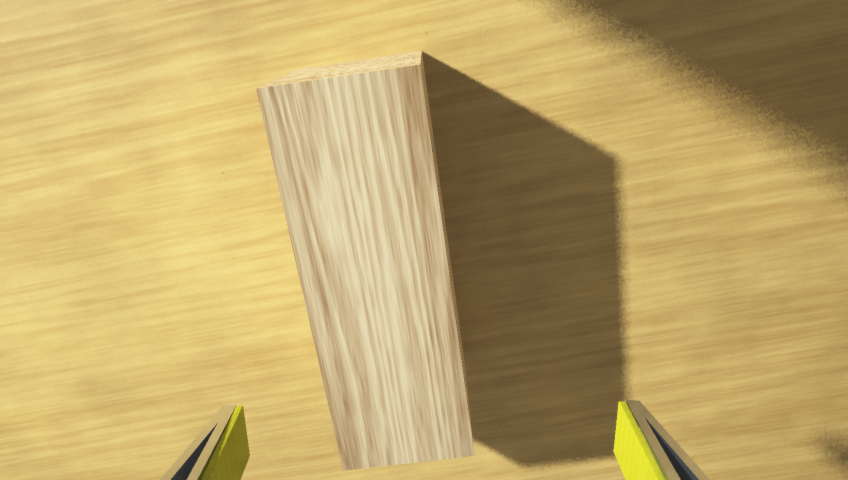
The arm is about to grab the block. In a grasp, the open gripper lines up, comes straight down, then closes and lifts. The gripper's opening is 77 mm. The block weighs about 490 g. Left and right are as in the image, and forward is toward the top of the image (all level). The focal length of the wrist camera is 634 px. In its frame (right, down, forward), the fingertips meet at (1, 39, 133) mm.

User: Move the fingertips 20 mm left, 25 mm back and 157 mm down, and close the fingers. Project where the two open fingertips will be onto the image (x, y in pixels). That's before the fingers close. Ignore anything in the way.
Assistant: (300, 260) and (469, 257)

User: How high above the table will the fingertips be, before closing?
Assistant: 45 mm

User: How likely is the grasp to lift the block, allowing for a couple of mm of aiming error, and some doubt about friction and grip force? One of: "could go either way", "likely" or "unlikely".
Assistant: likely
